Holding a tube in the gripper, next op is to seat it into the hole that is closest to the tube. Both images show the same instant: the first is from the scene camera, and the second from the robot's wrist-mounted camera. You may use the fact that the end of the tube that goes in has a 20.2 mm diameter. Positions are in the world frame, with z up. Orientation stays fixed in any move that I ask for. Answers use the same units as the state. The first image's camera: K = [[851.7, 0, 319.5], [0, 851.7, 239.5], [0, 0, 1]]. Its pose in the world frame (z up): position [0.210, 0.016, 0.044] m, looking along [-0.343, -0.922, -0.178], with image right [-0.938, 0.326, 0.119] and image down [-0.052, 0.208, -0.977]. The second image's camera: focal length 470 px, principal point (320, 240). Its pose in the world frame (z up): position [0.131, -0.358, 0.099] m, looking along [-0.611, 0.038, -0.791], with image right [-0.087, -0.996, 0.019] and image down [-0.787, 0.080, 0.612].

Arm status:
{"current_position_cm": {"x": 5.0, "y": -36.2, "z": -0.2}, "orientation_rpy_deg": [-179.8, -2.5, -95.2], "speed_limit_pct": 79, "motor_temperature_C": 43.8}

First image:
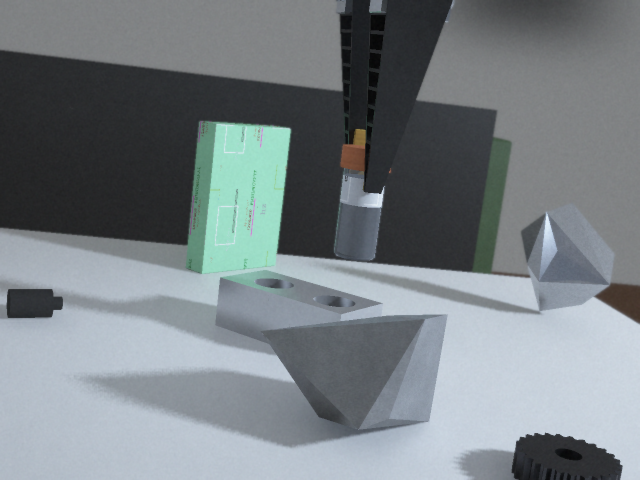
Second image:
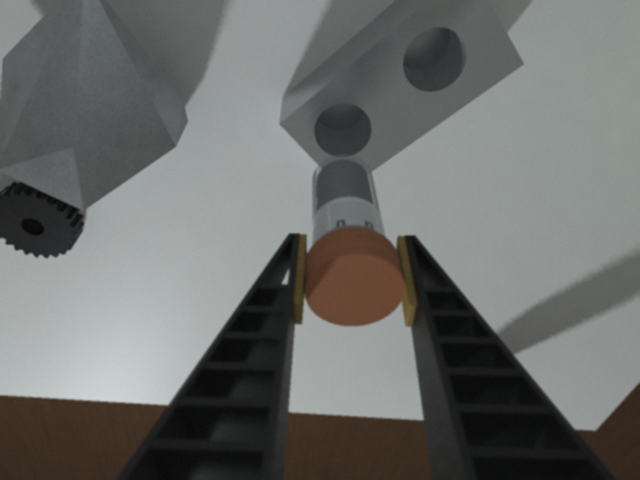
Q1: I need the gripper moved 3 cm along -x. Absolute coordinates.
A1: {"x": 2.0, "y": -36.2, "z": -0.2}
